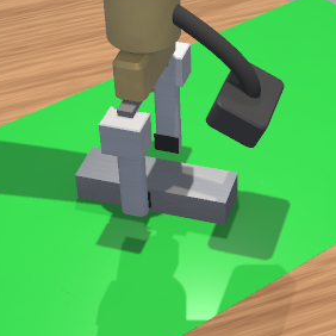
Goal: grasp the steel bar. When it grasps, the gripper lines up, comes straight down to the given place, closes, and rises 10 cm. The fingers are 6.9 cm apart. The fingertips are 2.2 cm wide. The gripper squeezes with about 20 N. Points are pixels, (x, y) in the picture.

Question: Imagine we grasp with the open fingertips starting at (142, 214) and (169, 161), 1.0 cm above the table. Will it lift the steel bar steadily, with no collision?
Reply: Yes
